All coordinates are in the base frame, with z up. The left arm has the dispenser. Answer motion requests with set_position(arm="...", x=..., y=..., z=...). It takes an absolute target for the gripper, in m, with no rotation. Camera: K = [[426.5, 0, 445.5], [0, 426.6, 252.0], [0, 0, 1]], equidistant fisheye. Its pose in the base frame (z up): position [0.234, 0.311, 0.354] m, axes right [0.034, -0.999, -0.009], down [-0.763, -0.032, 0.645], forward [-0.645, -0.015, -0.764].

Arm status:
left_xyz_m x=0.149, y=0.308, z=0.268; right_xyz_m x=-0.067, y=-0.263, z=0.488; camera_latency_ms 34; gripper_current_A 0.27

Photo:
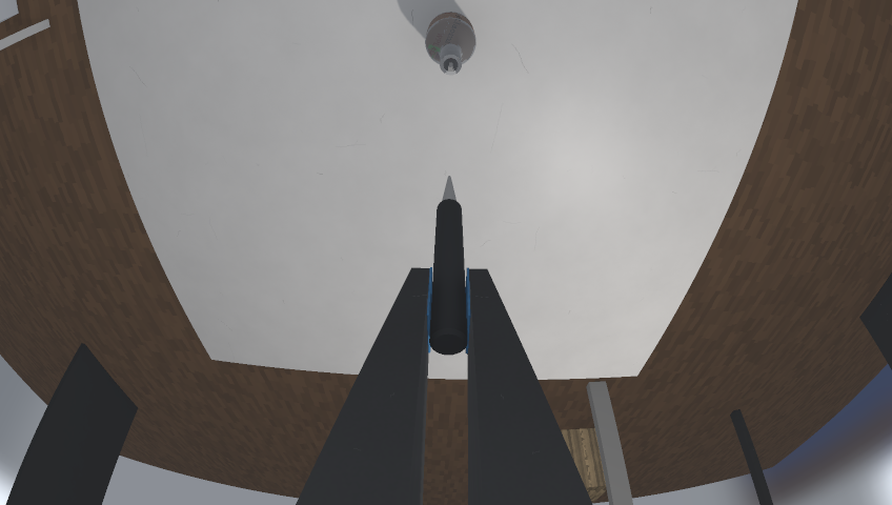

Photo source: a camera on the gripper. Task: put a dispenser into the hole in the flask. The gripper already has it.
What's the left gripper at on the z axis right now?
0.268

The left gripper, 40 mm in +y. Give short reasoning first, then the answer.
Now at x=0.149, y=0.308, z=0.268
Move by x=0.000, y=0.040, z=0.000
x: 0.149 + 0.000 = 0.149
y: 0.308 + 0.040 = 0.348
z: 0.268 + 0.000 = 0.268
=> set_position(arm="left", x=0.149, y=0.348, z=0.268)
